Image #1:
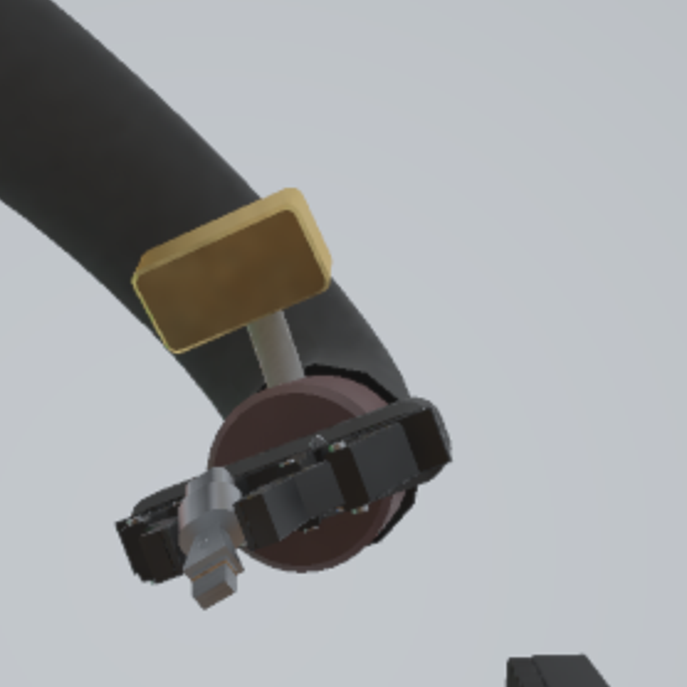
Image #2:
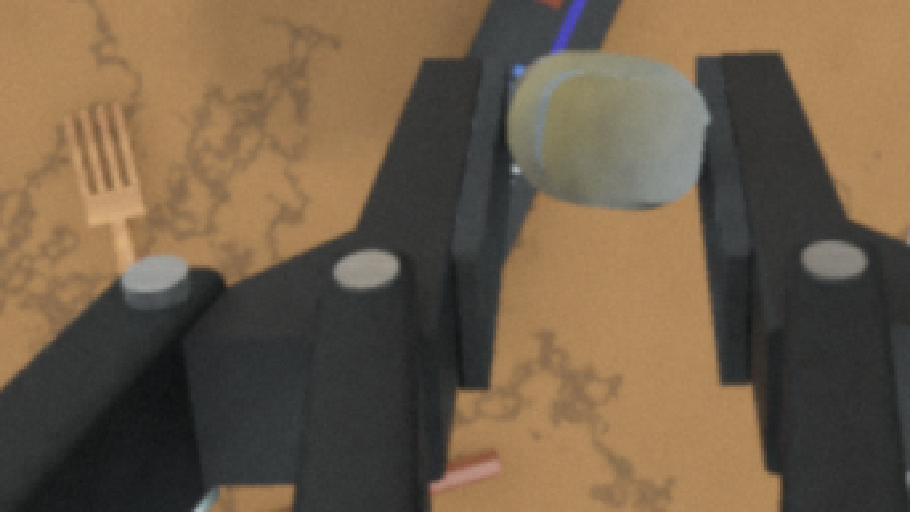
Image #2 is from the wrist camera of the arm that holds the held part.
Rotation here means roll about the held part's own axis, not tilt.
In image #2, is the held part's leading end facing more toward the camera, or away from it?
Away
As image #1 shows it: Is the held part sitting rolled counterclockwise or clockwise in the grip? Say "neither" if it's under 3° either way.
Counterclockwise
